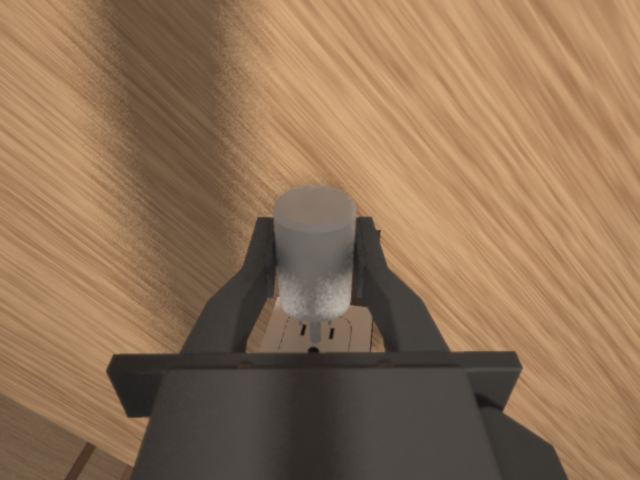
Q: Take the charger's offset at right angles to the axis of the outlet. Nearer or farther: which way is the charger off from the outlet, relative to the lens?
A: Farther
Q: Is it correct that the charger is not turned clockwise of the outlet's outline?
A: Yes
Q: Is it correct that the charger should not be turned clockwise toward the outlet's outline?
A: No
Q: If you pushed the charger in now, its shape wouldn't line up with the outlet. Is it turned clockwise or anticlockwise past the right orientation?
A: It's turned anticlockwise past it.
